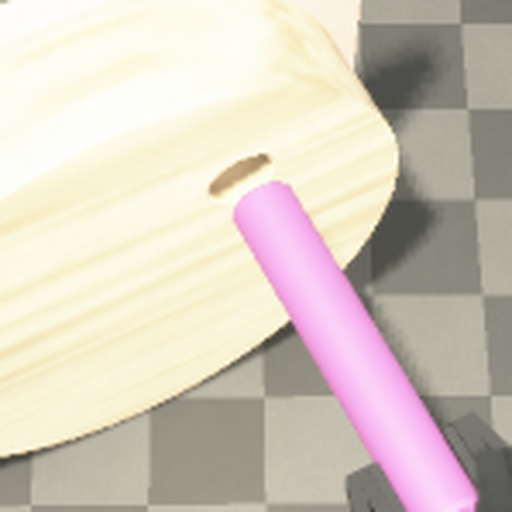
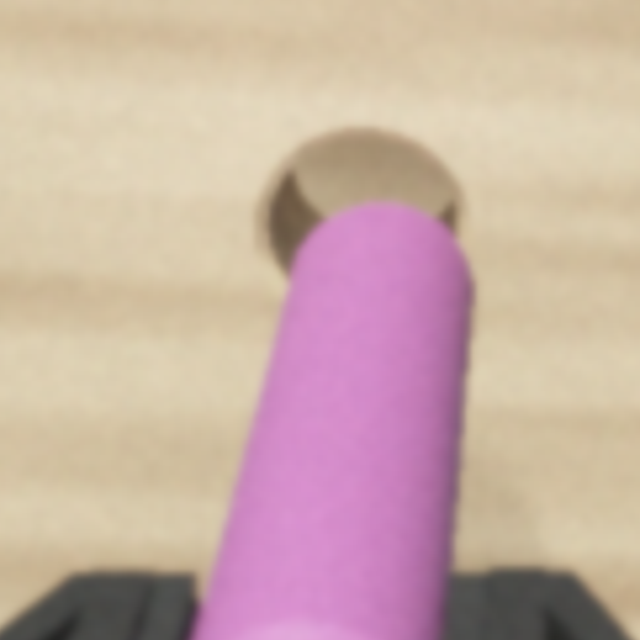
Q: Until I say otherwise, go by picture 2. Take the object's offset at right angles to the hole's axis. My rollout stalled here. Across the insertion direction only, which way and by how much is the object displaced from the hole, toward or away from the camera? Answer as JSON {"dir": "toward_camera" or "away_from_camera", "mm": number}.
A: {"dir": "away_from_camera", "mm": 2}

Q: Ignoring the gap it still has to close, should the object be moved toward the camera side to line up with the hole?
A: Yes

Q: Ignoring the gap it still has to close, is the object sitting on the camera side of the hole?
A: No

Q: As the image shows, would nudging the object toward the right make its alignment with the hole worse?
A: Yes

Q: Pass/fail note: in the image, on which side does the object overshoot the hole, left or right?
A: Right
